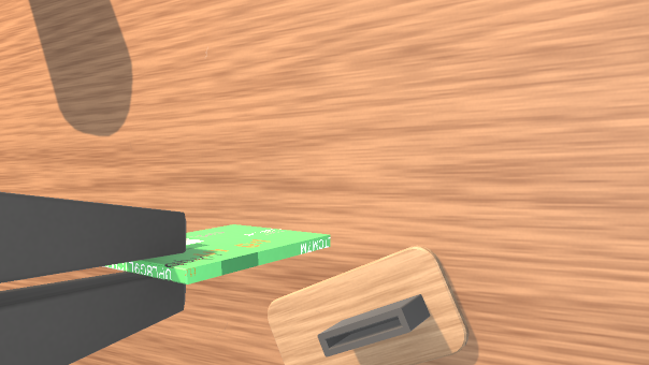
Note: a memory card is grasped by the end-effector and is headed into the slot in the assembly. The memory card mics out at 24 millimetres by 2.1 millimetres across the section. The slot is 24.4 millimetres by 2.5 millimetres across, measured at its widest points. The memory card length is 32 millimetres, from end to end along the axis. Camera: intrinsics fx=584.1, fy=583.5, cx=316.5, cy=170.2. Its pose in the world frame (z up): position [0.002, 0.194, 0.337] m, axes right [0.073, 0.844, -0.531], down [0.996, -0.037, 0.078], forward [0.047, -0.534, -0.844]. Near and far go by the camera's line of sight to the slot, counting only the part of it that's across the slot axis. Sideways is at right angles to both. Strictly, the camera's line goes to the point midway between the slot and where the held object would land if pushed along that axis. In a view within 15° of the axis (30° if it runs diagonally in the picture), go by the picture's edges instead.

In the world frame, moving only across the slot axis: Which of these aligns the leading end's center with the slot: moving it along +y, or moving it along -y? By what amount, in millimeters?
11 mm -y
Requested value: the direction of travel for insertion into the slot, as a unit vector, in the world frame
[0.00, 0.00, -1.00]
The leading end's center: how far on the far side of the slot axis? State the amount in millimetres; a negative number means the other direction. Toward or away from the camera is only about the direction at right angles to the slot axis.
-25
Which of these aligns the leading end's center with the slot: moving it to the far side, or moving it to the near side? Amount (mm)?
25 mm to the far side
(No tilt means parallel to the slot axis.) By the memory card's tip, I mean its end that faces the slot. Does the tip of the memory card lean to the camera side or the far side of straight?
It leans to the camera side, by 5°.
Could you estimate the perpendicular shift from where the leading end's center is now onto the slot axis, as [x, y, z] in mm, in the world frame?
[35.5, -10.7, 0.0]
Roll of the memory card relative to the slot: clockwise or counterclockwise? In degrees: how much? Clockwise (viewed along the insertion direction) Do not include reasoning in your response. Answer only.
24° clockwise
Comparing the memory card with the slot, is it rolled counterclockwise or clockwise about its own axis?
Clockwise
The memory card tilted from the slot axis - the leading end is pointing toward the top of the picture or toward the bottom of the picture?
Down
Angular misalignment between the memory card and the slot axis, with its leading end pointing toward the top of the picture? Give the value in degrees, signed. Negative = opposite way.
-4
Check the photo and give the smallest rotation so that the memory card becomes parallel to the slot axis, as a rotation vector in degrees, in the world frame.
[-6, 1, 0]
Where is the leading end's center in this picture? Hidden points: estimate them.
(279, 234)
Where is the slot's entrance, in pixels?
(361, 333)
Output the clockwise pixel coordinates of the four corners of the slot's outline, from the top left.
(325, 340), (397, 317), (401, 326), (328, 348)
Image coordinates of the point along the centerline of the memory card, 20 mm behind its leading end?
(196, 252)
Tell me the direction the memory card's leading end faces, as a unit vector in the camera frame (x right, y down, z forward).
[0.62, -0.06, 0.79]
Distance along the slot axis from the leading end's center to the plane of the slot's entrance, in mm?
48 mm
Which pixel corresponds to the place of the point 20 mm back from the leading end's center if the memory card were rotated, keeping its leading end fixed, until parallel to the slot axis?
(205, 256)
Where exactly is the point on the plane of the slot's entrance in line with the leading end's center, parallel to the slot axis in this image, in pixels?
(388, 202)
